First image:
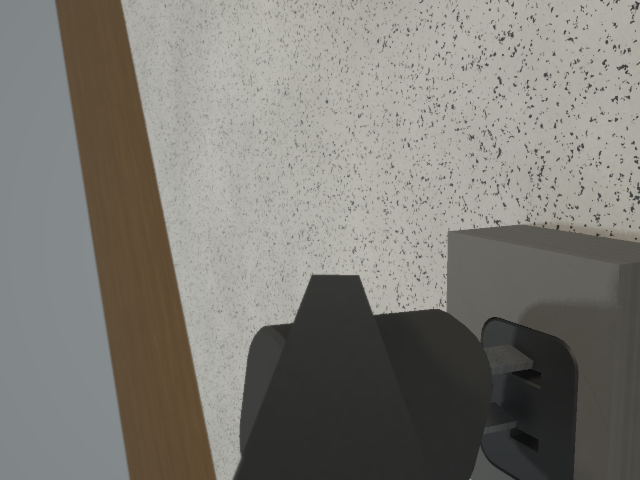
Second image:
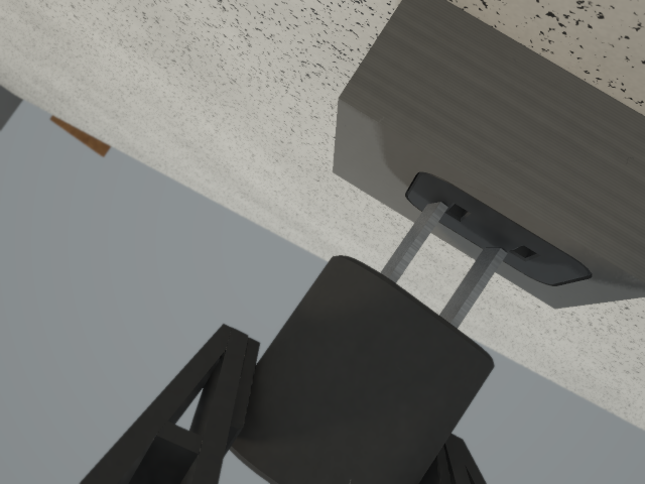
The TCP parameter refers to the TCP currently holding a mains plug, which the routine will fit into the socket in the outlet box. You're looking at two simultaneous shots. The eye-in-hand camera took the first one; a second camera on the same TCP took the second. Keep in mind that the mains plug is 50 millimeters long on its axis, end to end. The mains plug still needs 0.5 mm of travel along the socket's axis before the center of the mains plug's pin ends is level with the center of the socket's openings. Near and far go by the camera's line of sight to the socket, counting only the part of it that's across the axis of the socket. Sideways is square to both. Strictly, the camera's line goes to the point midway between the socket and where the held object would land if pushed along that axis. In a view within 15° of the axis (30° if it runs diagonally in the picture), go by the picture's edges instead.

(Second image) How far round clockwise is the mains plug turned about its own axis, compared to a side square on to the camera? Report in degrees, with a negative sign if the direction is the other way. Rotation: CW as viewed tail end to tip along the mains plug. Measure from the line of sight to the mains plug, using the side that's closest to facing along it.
18.5
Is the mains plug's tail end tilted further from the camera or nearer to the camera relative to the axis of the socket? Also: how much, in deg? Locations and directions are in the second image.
0.6° nearer
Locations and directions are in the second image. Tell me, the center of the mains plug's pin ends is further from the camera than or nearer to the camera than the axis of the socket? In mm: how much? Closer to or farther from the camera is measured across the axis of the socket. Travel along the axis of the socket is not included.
1.7 mm further
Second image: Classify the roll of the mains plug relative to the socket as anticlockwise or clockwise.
clockwise
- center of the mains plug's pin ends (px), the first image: (514, 385)
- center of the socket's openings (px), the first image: (523, 406)
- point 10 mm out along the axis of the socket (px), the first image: (481, 417)
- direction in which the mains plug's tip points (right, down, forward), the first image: [0.89, -0.03, 0.46]
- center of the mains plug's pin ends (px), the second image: (467, 226)
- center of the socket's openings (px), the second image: (490, 233)
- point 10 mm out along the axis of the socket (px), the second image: (459, 284)
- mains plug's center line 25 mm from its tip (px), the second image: (383, 350)
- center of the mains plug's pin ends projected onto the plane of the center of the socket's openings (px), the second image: (469, 224)
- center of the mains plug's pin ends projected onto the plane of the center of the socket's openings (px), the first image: (516, 385)
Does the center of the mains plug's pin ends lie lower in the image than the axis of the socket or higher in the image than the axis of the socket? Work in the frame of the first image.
higher
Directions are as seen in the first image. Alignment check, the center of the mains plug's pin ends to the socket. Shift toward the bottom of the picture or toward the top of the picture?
down
